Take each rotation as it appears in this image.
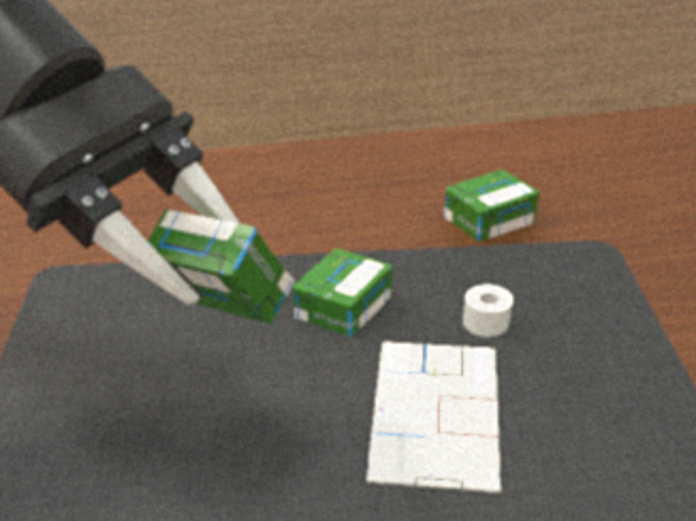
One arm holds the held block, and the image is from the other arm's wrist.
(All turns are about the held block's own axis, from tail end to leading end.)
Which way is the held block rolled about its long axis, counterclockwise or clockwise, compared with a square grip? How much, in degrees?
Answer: Counterclockwise, 28.3 degrees

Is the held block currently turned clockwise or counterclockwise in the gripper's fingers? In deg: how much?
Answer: Counterclockwise, 28.3 degrees
